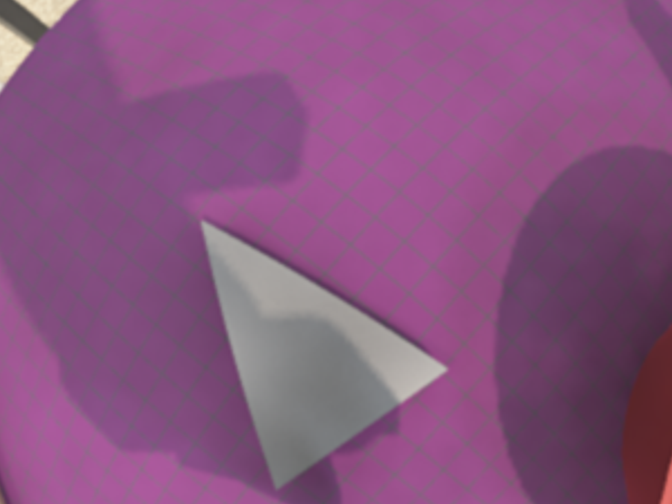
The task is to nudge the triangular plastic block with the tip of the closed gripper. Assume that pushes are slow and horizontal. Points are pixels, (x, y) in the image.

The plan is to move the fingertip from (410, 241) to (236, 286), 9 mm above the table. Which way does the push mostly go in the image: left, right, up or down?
left

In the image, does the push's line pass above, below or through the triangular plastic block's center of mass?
Above it

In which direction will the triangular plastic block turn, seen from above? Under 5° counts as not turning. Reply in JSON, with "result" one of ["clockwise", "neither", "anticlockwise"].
{"result": "anticlockwise"}
